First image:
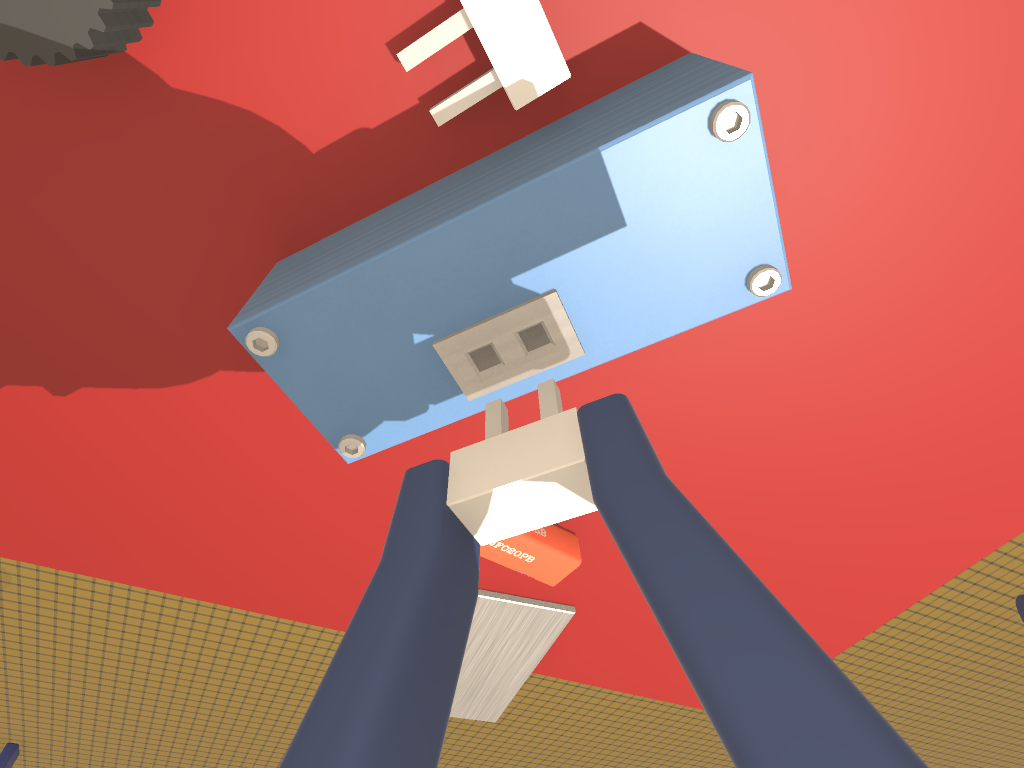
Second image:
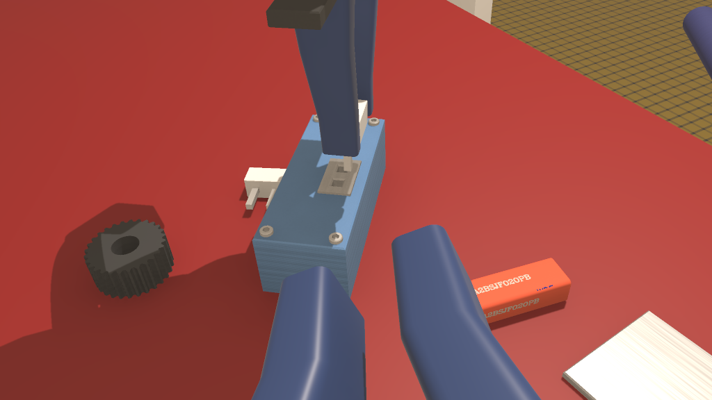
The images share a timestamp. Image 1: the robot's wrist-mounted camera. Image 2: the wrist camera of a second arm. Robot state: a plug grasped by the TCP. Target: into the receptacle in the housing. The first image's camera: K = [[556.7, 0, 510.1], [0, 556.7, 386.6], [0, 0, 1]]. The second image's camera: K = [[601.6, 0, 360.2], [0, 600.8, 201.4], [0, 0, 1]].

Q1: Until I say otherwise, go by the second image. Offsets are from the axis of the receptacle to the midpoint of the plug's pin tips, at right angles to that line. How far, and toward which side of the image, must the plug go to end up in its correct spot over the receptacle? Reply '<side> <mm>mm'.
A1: left 6mm
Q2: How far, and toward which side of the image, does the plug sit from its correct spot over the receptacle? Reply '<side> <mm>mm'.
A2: right 6mm
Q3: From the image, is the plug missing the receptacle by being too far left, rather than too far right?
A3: No
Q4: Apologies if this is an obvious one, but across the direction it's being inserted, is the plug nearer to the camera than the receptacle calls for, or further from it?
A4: nearer
